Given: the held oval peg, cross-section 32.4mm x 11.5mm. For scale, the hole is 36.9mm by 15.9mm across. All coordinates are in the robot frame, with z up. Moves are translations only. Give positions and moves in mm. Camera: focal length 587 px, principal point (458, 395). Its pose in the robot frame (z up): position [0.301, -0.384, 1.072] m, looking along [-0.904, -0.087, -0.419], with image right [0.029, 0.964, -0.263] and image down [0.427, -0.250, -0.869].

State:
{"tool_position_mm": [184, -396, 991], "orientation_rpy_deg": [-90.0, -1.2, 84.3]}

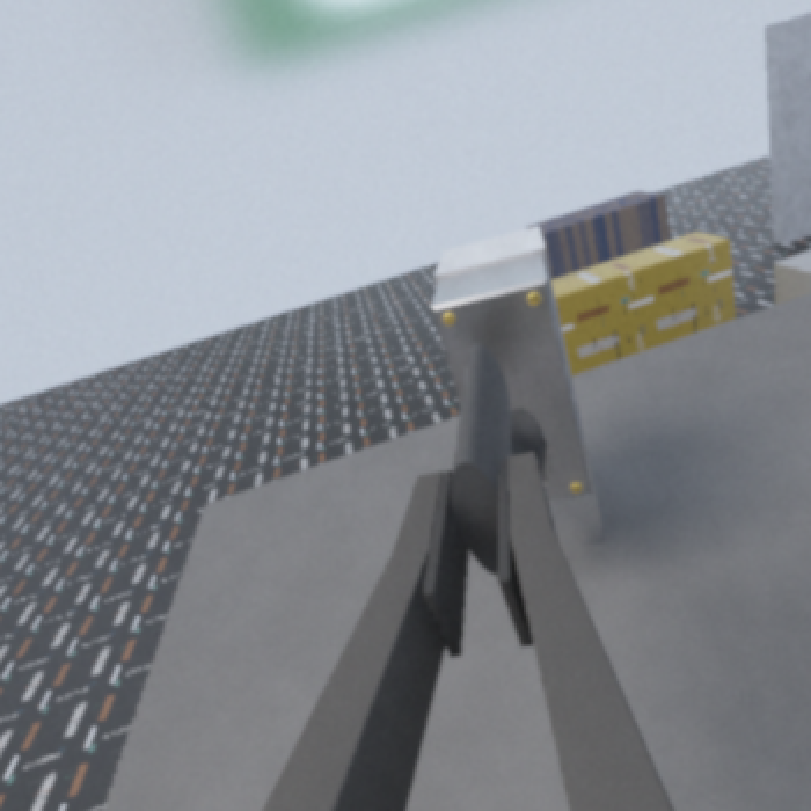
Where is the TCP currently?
[184, -396, 991]
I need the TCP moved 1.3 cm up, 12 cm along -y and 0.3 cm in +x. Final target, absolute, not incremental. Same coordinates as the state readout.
[187, -516, 1004]
